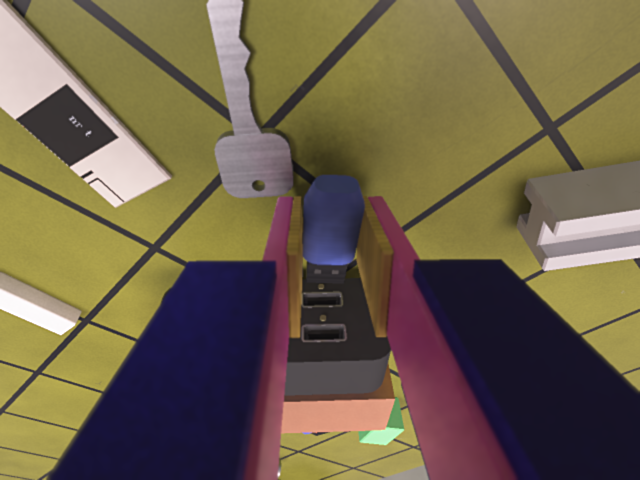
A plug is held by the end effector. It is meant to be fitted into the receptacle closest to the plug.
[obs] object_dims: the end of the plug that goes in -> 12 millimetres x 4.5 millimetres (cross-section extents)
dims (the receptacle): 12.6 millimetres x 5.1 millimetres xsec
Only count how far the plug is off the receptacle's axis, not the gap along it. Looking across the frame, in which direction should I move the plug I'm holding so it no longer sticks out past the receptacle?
To the left.

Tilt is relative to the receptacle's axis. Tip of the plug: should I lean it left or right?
Right.

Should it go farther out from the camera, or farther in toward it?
Farther in toward the camera, 1.3 mm.

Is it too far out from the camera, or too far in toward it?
Too far out from the camera, 1.3 mm.

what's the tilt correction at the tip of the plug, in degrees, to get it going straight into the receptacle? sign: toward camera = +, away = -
+2°

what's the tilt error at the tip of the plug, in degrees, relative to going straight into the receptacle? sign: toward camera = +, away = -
-2°
